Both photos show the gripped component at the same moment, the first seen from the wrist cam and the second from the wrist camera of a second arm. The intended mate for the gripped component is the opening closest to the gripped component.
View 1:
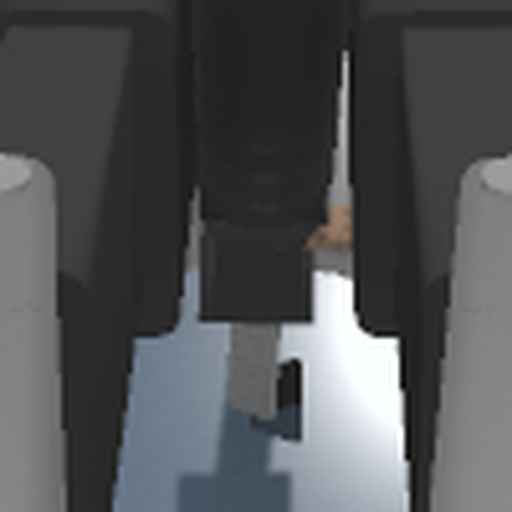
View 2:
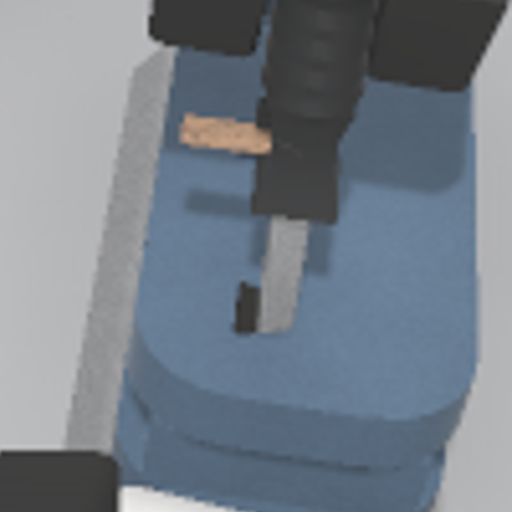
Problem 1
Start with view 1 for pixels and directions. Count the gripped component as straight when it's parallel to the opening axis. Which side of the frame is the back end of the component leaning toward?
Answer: Right

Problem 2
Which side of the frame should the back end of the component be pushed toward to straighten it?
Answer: Left

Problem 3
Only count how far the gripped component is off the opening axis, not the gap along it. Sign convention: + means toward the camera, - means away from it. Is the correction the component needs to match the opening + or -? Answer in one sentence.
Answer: The correction is +.

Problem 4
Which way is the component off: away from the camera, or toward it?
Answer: away

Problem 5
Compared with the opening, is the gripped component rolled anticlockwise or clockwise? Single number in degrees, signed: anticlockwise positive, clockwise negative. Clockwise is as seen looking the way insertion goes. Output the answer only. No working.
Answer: 0

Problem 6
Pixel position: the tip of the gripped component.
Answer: (251, 381)

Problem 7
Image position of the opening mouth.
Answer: (277, 400)

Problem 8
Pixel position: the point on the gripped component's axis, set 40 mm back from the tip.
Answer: (267, 78)

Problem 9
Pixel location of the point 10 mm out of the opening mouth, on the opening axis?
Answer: (276, 334)

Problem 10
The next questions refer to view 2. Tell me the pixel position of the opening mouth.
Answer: (255, 310)

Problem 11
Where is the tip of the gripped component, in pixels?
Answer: (275, 310)

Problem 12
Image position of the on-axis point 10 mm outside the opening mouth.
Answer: (270, 241)

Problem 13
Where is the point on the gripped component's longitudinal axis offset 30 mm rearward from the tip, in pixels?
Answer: (312, 83)

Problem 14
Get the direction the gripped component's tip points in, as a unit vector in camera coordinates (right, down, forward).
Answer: [-0.14, 0.77, 0.62]

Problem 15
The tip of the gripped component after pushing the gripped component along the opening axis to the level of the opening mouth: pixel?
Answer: (273, 319)

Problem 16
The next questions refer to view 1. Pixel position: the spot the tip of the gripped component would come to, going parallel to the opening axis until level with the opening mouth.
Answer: (252, 390)
